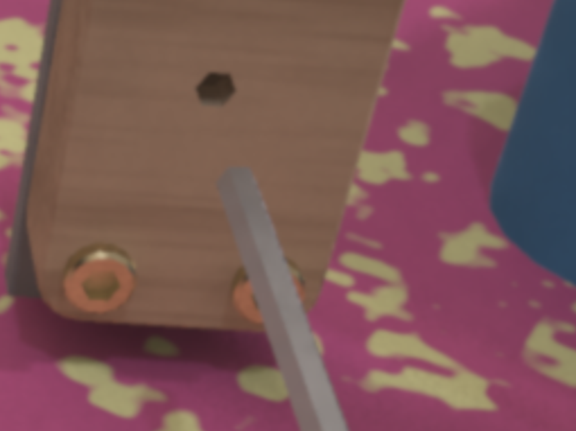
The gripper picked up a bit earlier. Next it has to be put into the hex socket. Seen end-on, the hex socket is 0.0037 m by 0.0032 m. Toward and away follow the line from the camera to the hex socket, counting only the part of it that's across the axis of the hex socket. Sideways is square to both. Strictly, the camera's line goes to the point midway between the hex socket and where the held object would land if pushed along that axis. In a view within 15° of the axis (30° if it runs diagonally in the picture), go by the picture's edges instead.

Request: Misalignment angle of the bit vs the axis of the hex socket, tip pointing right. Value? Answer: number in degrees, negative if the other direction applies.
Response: 0
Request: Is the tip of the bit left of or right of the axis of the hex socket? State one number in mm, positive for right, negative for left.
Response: -1
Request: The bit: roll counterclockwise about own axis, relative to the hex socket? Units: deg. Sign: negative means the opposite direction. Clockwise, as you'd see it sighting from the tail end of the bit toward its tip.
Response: +4
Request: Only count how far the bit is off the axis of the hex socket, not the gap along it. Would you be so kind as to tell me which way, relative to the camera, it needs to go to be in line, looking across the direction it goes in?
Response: Toward the camera
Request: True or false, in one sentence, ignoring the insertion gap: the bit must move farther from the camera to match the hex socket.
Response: False, it must not move farther from the camera.
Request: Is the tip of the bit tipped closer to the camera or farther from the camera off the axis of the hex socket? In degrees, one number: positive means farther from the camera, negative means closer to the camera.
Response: -3
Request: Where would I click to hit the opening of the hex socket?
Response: [215, 89]
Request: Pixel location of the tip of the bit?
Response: [235, 181]
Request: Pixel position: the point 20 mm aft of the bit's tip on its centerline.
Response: [286, 324]
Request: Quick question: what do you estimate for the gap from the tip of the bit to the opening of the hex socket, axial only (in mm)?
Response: 14
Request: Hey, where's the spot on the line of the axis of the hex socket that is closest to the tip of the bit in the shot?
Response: [244, 168]
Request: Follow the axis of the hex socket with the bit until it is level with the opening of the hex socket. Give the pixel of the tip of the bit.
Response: [207, 101]
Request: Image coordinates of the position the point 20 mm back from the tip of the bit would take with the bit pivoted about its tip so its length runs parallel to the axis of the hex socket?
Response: [283, 315]
